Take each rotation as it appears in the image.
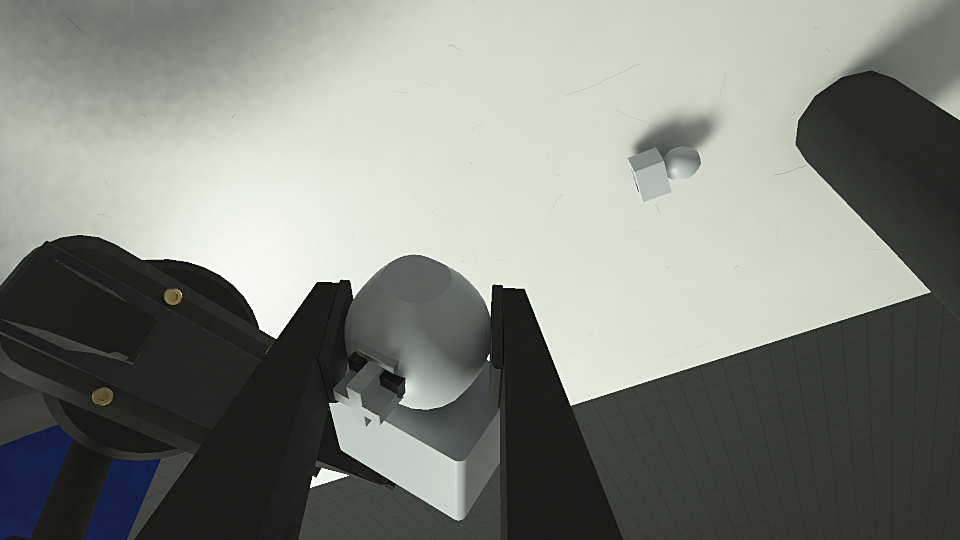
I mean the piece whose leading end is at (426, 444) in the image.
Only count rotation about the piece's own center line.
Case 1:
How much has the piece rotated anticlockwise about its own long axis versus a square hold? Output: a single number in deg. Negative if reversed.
-29.6
